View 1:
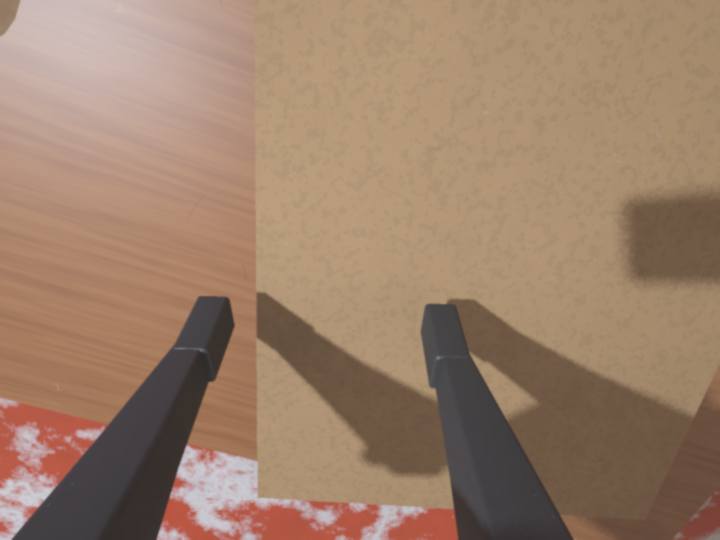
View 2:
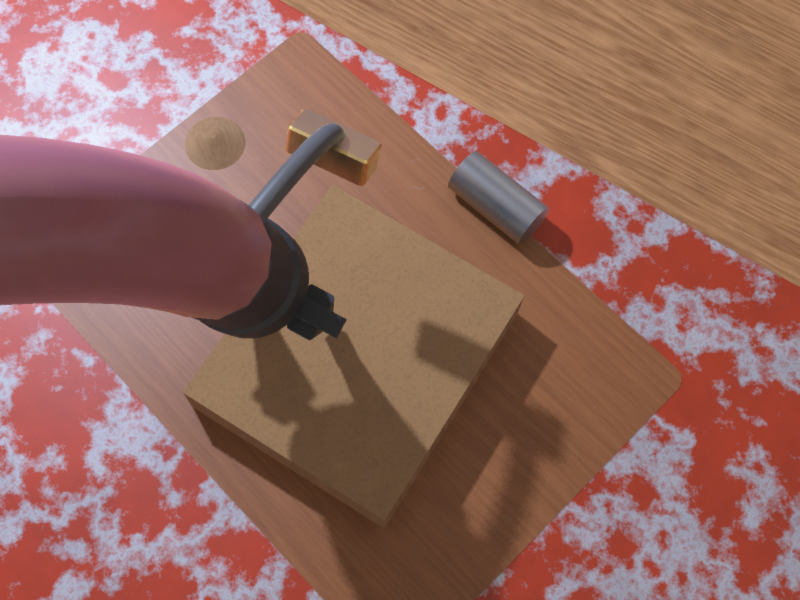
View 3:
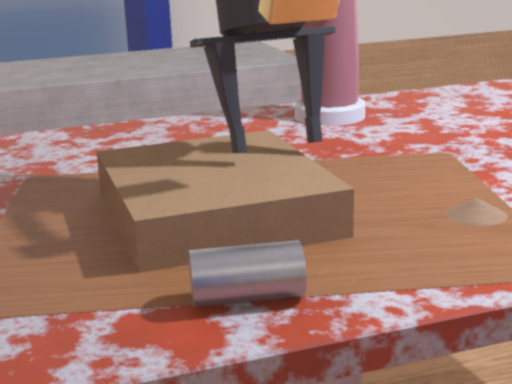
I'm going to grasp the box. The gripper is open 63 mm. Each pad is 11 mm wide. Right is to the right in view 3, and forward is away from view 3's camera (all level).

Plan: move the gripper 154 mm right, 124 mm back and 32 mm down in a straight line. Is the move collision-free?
No.
